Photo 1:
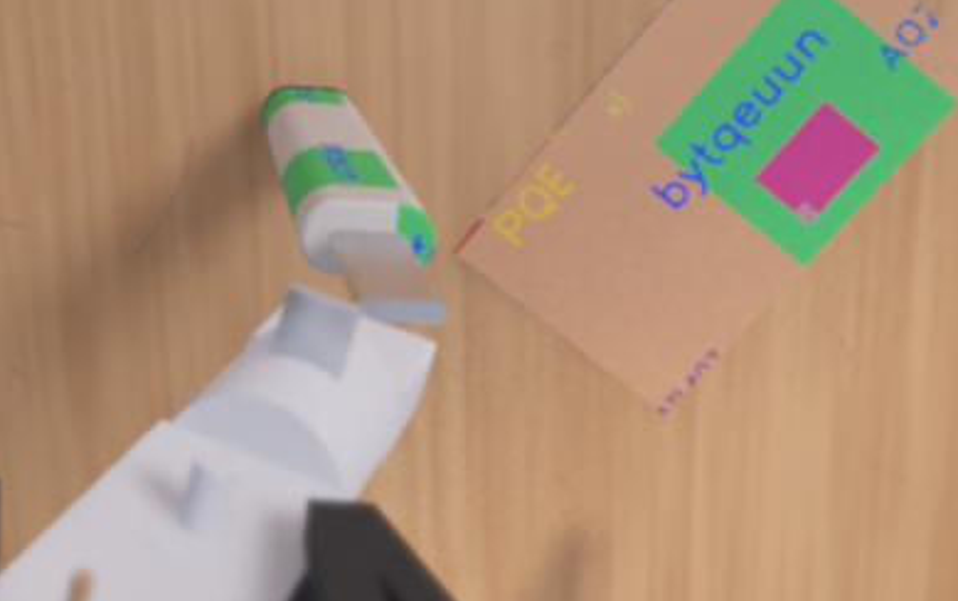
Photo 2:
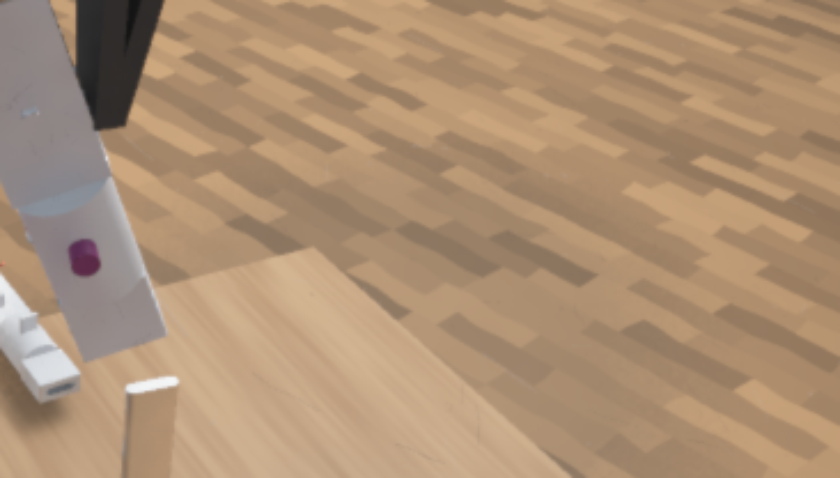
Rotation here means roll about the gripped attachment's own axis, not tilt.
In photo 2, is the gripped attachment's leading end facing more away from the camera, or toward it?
away

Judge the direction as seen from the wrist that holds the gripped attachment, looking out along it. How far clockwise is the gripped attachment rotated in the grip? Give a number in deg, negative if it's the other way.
+10

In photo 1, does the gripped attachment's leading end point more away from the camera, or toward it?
away

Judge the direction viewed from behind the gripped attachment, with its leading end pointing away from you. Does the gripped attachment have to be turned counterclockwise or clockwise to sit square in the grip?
counterclockwise

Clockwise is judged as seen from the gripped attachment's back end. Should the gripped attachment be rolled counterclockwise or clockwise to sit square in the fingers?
counterclockwise
